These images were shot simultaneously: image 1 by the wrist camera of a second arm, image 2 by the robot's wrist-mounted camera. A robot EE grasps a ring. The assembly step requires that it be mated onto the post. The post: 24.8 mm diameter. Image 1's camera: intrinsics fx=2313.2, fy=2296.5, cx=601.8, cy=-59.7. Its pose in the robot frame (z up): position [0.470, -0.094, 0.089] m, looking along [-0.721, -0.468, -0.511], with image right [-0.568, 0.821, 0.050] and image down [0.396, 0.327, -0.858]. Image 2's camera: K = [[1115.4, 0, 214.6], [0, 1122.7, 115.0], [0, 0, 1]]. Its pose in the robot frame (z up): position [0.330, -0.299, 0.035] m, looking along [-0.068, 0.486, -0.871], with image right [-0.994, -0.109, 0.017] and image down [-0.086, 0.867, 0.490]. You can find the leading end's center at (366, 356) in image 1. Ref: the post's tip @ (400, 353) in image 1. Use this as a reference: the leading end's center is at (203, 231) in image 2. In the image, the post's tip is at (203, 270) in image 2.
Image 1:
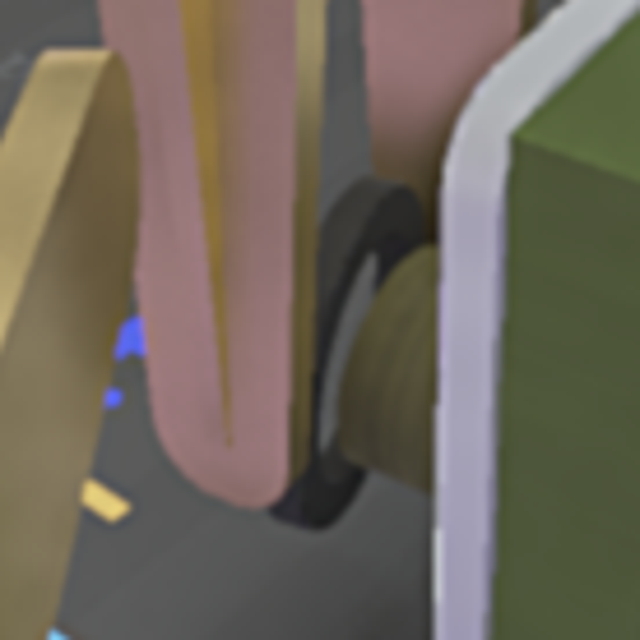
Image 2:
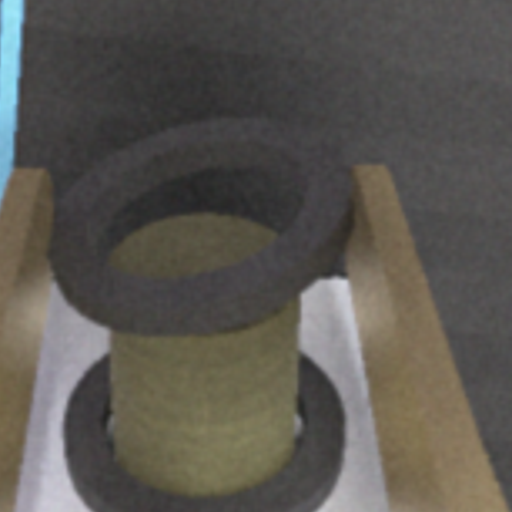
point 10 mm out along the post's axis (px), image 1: (322, 322)
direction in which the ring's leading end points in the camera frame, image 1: [0.96, 0.20, -0.20]
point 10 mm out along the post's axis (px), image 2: (203, 203)
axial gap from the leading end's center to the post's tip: 4 mm
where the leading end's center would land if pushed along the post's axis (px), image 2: (203, 258)
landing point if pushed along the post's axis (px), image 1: (400, 370)
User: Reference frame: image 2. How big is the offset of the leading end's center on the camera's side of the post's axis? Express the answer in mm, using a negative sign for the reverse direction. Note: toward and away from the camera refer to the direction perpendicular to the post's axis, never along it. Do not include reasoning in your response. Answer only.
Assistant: -2
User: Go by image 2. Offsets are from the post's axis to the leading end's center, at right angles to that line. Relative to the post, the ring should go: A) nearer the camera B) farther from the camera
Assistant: A
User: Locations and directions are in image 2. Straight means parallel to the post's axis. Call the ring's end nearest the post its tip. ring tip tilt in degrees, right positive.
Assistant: 12.6
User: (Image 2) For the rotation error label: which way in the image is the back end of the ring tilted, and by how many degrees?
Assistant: Left, 12.6°
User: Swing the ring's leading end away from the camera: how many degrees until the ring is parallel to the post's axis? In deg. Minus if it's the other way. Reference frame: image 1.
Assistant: -9.5
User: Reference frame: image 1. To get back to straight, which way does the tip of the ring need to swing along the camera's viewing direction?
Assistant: Toward the camera
